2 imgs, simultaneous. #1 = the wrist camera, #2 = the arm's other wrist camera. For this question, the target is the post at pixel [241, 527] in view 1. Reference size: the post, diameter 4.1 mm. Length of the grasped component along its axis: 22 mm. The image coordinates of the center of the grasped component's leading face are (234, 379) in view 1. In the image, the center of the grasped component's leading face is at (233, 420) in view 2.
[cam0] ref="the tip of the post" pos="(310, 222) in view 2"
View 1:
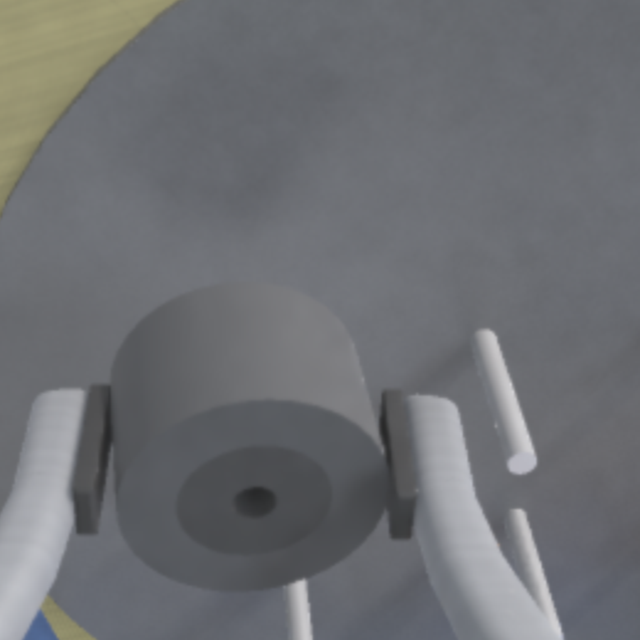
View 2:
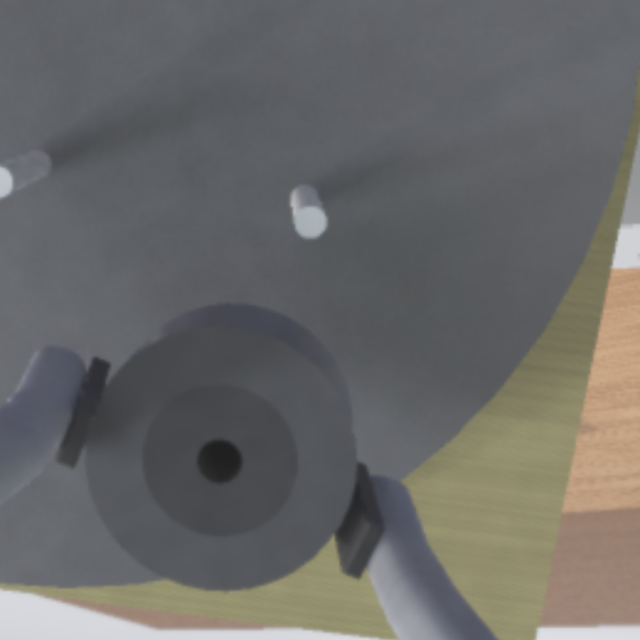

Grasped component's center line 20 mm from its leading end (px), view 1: (252, 491)
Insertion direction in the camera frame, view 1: [-0.07, -0.66, 0.75]
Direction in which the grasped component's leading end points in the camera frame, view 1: [-0.13, -0.69, 0.71]
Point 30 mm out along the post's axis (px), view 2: (319, 258)
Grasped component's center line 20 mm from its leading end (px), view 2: (221, 457)
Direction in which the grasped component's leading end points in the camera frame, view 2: [0.08, -0.18, 0.98]
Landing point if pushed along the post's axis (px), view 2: (233, 417)
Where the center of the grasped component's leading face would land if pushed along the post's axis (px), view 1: (233, 372)

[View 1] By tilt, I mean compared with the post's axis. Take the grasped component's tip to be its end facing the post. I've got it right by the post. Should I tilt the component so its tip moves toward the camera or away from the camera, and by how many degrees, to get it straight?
Tip away from the camera, 3°

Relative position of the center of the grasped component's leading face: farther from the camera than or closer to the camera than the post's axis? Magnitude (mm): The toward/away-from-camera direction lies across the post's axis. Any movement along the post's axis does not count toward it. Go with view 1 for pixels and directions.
Closer, 28 mm

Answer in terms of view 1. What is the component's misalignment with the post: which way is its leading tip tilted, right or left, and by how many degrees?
Left, 4 degrees
